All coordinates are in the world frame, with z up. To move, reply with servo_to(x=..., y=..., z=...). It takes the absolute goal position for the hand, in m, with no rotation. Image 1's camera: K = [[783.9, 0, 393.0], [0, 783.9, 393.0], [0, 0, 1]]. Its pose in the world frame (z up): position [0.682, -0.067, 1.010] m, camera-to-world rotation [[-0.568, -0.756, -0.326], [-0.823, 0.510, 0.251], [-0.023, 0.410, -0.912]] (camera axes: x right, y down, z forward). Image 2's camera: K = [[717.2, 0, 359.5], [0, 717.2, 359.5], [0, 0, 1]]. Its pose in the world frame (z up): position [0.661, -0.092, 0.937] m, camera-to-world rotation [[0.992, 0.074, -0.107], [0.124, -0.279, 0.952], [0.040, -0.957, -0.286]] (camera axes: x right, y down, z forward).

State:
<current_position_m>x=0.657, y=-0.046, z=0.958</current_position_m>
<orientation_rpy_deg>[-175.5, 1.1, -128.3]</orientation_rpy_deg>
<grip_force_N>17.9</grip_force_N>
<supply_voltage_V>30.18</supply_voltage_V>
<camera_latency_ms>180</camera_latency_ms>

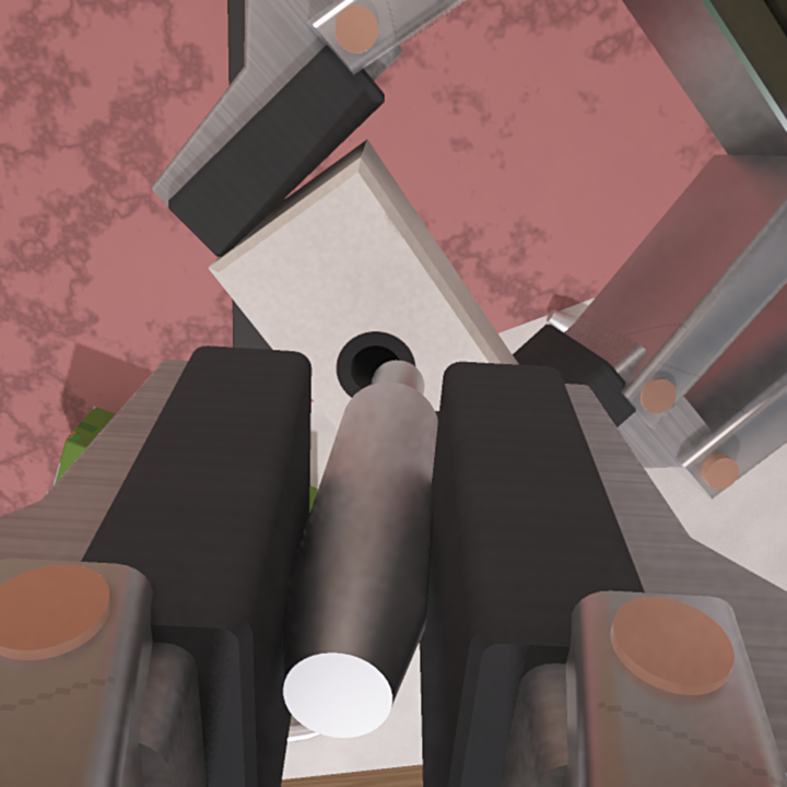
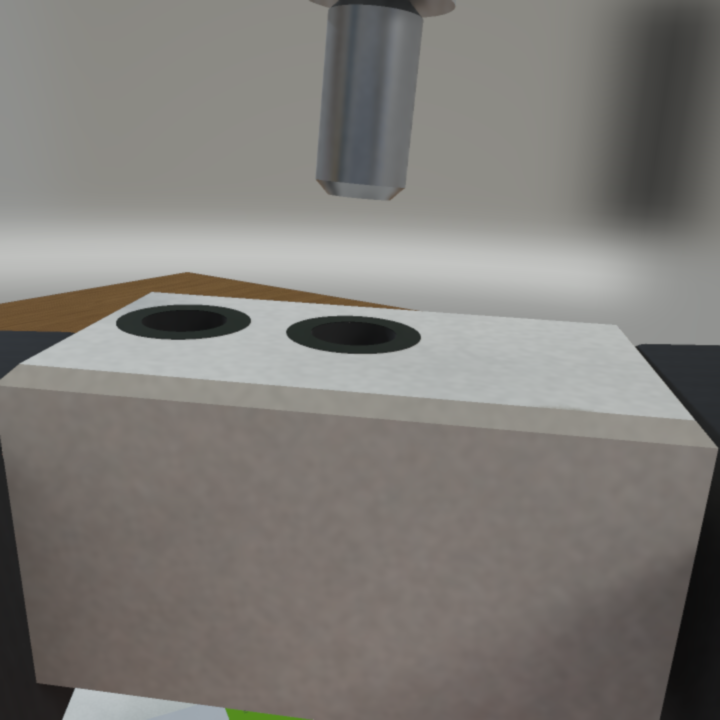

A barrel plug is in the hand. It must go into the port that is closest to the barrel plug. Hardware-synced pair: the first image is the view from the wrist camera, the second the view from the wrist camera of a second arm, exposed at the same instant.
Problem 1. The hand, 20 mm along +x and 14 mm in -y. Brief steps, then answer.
Now at x=0.657, y=-0.046, z=0.958
Move by x=0.020, y=-0.014, z=0.000
x: 0.657 + 0.020 = 0.677
y: -0.046 - 0.014 = -0.060
z: 0.958 + 0.000 = 0.958
Answer: servo_to(x=0.677, y=-0.060, z=0.958)
